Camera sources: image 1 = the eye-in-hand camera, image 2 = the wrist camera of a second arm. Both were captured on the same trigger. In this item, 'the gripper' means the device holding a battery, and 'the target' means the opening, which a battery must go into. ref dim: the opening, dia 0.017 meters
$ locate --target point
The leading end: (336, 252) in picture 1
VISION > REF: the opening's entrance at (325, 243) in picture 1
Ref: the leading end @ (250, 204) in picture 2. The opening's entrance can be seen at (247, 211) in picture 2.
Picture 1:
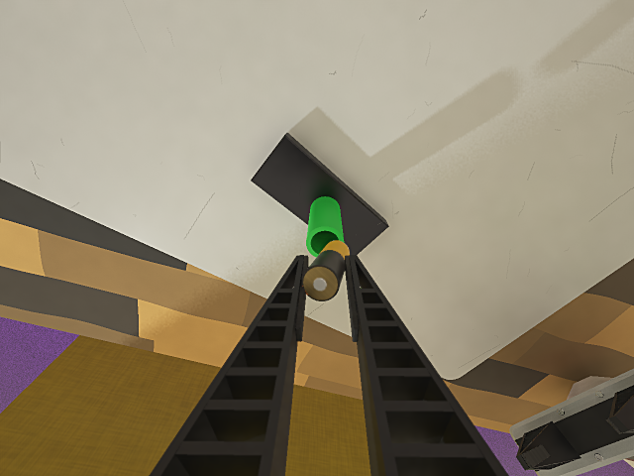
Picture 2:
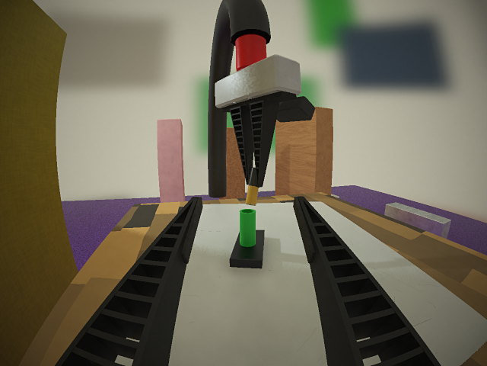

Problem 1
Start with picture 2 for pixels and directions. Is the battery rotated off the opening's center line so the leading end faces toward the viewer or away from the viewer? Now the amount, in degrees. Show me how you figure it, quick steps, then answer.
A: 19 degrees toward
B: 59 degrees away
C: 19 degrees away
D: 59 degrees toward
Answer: If it were straight, the battery would be seen about 75° from end-on
It's seen about 94° from end-on
Its back end leans 94 - 75 = 19° away from the viewer, so its leading end points toward the viewer
Answer: A

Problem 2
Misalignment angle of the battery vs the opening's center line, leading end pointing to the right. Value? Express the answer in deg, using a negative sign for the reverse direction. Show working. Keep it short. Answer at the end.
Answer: Leading end at (250, 204)
30 mm back along its center line: (254, 183)
If it were straight, that would be at (250, 182)
The difference has a component of 3.7 px to the right
At about 0.75 px/mm, that's 3.7 / 0.75 = 4.9 mm
Its back end leans asin(4.9 / 30) = 9° that way, so its leading end points to the left
Answer: -9

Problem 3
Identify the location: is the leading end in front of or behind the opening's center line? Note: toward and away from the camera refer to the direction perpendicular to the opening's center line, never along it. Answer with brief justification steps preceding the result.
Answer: Picture 2: leading end at (250, 204), opening at (247, 211)
Picture 1: leading end at (336, 252), opening at (325, 243)
Let g be the gap along the axis, d the offset away from picture 2's camera, and s the offset to the right in picture 2
s ≈ 3.8 mm
In picture 2 it looks 8.3 mm out along the axis: 0.96 g + 0.29 d = 8.3
In picture 1 it looks 6.5 mm across the axis (right is positive): -0.81 d + 0.59 s = 6.5
Solving: g = 10.2 mm, d = -5.3 mm
Answer: in front
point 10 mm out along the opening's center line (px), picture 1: (325, 252)
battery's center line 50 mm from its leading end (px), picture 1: (320, 283)
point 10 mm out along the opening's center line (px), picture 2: (247, 204)
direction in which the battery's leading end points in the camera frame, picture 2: [-0.17, 0.97, -0.16]
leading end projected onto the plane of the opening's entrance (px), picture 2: (250, 212)
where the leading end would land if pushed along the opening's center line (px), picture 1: (336, 243)

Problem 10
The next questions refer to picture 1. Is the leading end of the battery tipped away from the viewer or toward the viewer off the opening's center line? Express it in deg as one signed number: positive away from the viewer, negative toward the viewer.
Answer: 19

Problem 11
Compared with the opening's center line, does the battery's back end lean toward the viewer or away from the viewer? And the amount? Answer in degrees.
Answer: toward, 19 degrees
